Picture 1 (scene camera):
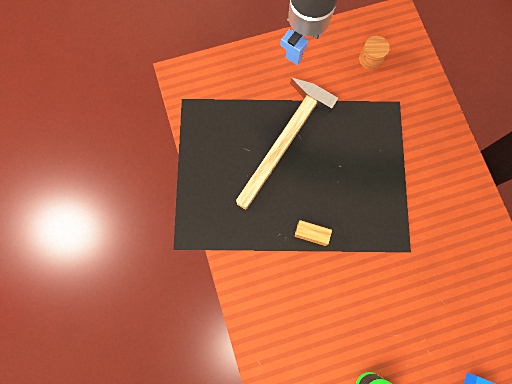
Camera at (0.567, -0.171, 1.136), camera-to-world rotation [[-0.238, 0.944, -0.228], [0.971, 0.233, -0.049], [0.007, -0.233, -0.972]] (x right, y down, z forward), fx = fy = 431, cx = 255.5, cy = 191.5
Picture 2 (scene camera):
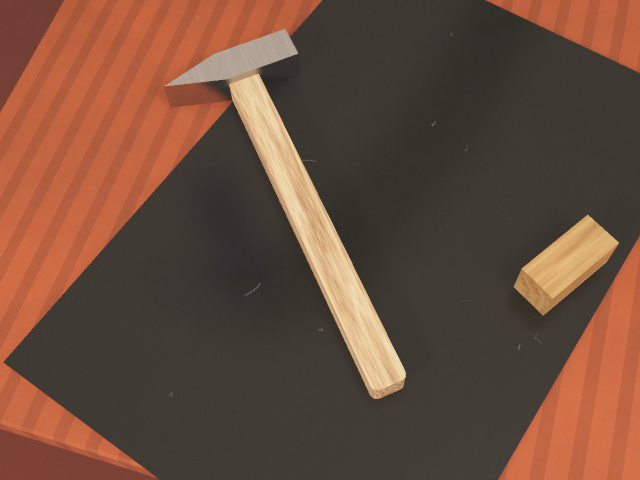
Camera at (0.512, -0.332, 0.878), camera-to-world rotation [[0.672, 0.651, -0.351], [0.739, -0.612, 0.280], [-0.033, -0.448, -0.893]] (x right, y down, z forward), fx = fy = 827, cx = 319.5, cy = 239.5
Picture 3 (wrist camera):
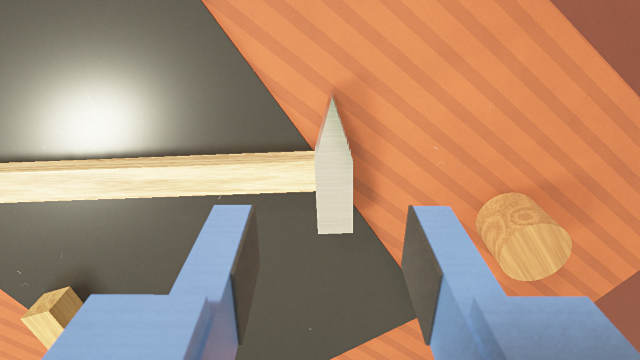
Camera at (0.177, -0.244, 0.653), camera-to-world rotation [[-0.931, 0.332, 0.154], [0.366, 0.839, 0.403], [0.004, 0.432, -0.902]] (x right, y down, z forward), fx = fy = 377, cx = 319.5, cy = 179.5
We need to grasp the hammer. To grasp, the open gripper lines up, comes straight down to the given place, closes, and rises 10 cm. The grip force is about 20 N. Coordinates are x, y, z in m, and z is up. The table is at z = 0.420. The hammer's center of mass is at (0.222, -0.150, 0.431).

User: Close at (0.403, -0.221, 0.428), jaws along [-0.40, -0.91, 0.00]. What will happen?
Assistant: It swings in the fingers, since they grip too far from its center of mass.
